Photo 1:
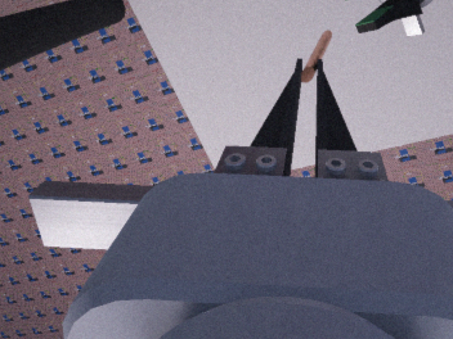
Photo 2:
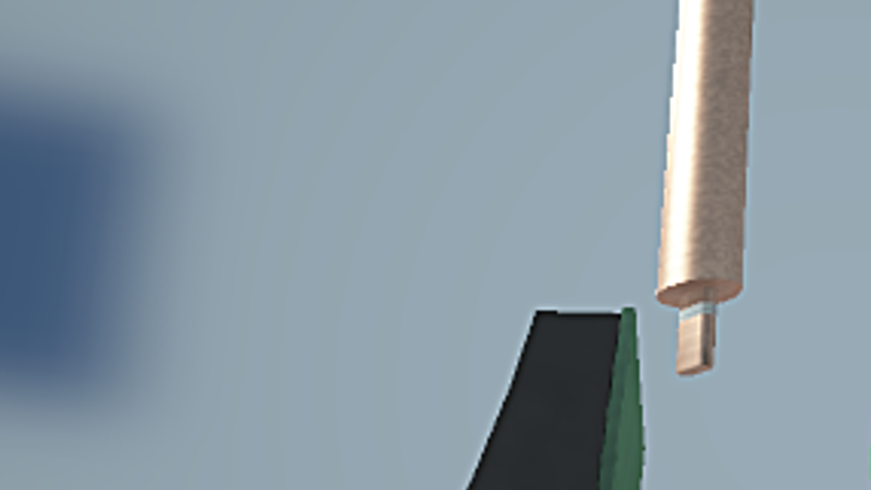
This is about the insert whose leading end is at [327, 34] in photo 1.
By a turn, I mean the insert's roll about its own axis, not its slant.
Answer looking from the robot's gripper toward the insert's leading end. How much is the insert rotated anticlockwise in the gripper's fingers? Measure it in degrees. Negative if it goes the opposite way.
-28
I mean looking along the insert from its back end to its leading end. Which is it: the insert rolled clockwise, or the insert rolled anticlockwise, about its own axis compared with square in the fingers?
clockwise
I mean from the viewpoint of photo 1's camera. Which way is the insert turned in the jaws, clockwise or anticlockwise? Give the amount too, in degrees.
clockwise, 28 degrees
